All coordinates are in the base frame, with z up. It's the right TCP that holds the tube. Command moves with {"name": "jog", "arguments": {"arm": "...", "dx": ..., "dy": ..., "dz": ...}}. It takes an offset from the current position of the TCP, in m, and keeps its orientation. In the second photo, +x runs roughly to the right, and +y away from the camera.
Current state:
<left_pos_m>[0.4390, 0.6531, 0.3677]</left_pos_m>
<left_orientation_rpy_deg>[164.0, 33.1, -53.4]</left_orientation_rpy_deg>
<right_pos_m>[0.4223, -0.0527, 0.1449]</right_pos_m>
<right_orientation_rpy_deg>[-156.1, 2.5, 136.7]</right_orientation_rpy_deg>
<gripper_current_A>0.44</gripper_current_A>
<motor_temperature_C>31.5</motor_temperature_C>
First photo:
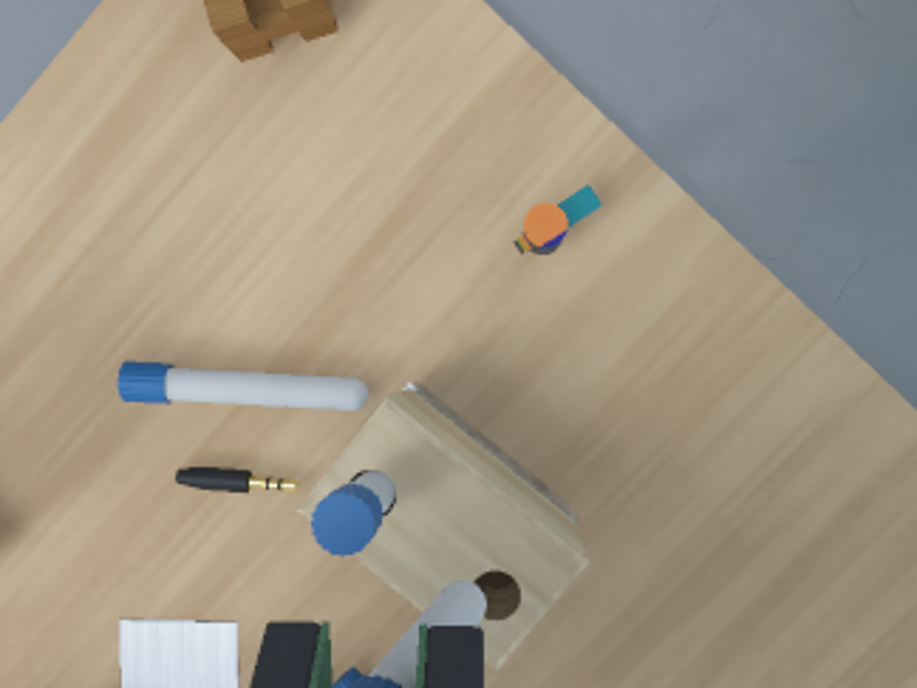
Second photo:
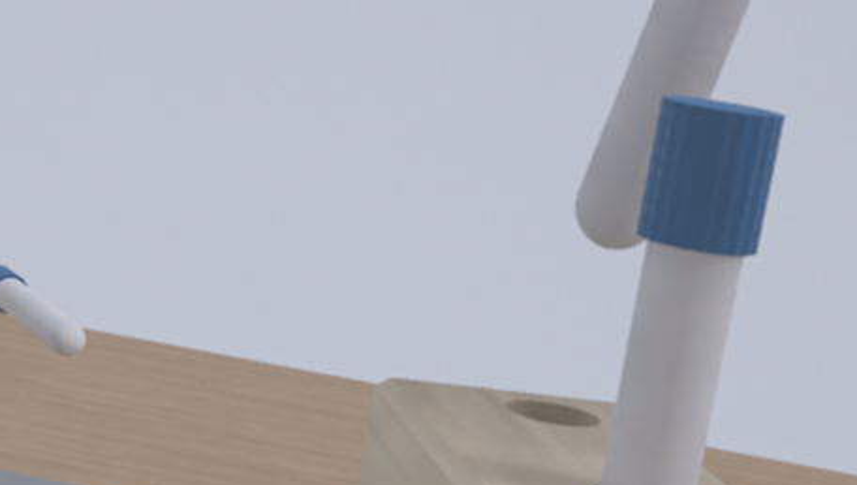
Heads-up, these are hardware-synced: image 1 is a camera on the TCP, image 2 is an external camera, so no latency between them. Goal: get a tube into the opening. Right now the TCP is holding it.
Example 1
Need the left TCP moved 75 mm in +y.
{"name": "jog", "arguments": {"arm": "left", "dx": 0.0000, "dy": 0.0750, "dz": 0.0000}}
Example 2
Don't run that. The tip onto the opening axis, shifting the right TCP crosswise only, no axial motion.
{"name": "jog", "arguments": {"arm": "right", "dx": -0.0010, "dy": 0.0066, "dz": 0.0000}}
